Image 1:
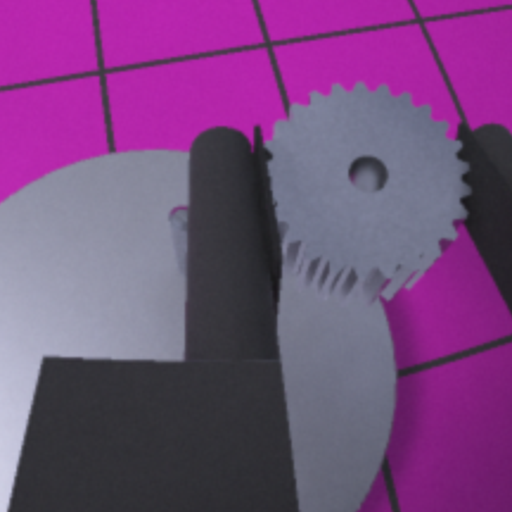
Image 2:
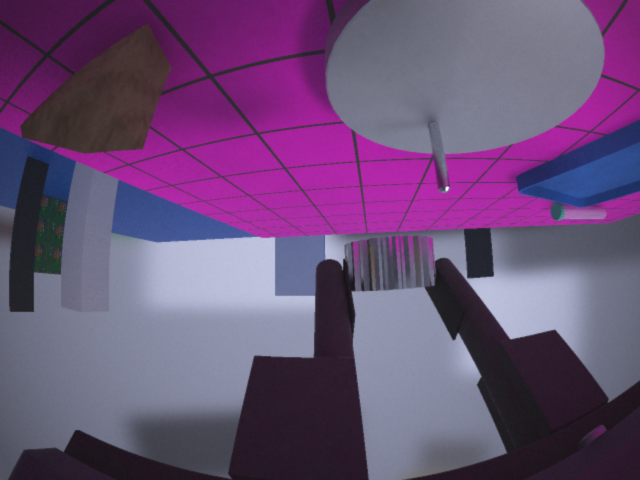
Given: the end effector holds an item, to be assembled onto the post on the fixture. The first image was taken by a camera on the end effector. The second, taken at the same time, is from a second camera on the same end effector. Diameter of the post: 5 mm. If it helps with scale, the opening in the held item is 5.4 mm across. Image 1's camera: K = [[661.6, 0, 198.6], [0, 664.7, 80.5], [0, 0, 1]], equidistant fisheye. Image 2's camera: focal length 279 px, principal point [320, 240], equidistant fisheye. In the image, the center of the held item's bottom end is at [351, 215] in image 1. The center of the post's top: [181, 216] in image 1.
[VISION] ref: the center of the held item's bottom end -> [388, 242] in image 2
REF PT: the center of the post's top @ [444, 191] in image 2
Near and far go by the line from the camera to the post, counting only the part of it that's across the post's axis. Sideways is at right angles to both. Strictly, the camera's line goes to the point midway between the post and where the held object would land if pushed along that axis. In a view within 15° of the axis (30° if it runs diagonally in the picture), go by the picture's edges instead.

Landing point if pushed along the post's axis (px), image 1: [329, 257]
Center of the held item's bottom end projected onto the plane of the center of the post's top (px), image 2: [384, 182]
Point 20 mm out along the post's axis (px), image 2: [449, 243]
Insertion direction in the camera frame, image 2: [-0.02, -0.99, 0.15]
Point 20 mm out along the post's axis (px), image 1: [176, 168]
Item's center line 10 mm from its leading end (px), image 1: [362, 188]

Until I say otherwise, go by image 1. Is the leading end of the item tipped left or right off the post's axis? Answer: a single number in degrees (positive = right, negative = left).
1.5

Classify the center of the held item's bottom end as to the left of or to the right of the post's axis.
Right
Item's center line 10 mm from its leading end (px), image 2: [390, 274]

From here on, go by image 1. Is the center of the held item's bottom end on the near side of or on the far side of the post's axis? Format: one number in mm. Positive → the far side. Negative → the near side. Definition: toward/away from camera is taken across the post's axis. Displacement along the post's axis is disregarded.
-3.2

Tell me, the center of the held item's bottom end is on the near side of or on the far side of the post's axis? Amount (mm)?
Near side, 3.2 mm

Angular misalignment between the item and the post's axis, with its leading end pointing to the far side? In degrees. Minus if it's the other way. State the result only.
0.5
